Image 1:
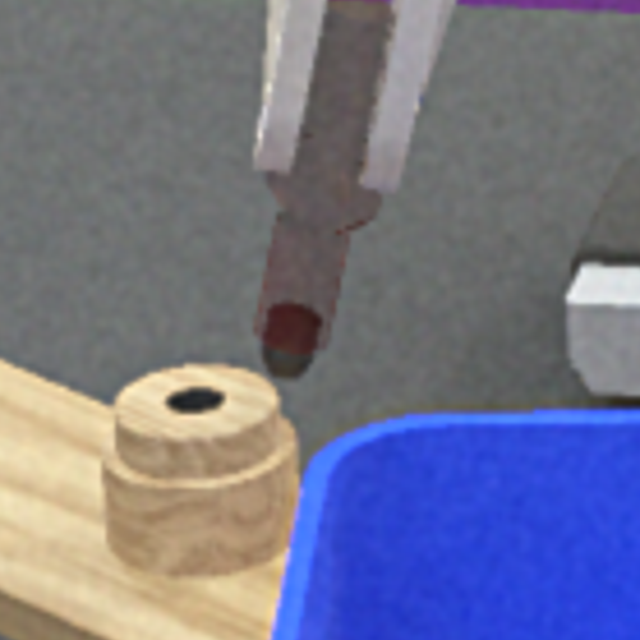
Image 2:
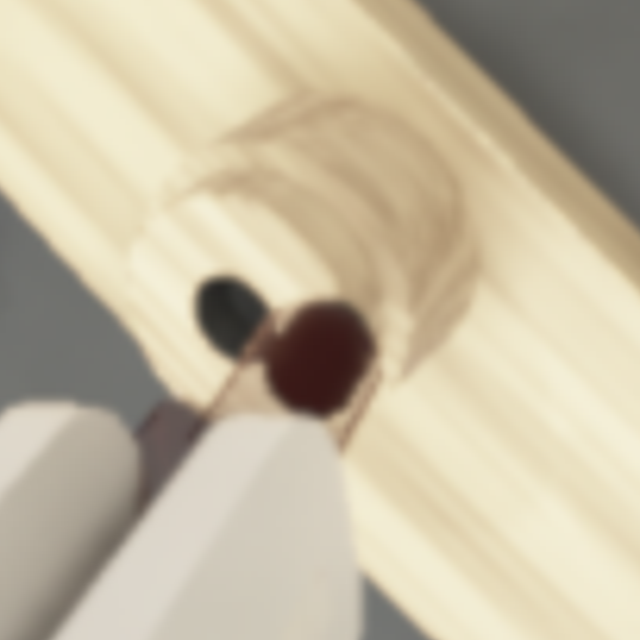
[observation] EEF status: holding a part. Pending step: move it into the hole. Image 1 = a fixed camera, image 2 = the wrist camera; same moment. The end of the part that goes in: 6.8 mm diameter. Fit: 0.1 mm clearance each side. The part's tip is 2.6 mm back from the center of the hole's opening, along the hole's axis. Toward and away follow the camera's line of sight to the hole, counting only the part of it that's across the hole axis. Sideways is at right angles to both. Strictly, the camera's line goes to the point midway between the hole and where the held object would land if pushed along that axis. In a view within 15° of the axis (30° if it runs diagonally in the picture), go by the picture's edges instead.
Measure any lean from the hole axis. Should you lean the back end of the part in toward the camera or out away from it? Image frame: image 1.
away
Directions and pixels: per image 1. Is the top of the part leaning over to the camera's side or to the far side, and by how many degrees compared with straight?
To the camera's side, 2.1 degrees.
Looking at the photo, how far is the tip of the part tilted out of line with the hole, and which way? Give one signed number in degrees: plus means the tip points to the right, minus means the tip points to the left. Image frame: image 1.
-13.3°
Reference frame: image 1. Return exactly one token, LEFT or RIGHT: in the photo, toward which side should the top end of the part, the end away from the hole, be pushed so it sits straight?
LEFT
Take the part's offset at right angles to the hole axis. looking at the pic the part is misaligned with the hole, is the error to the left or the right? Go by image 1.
to the right
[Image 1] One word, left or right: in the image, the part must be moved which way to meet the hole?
left
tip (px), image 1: (283, 371)
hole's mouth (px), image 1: (195, 400)
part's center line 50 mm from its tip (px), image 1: (357, 12)
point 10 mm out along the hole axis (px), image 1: (190, 328)
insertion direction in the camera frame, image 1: [0.01, 0.94, 0.35]
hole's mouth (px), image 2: (233, 319)
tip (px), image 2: (338, 327)
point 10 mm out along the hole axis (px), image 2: (163, 374)
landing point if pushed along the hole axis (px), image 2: (355, 313)
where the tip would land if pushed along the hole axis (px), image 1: (284, 389)
